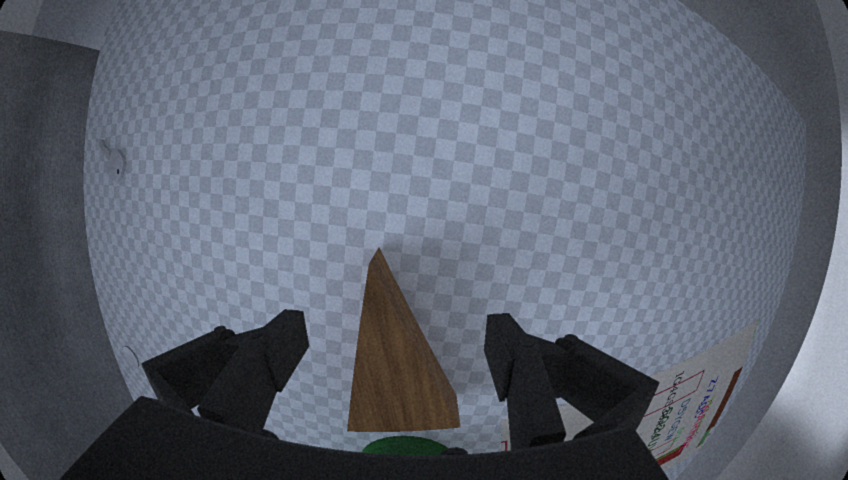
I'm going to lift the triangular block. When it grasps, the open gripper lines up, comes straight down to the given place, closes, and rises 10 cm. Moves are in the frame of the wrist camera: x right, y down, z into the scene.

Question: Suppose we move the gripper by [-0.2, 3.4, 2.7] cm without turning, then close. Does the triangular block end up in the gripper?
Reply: Yes

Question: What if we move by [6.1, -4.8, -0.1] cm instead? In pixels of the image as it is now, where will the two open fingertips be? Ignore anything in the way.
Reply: [464, 205] and [622, 210]

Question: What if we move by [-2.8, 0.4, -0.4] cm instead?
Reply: [244, 333] and [410, 346]
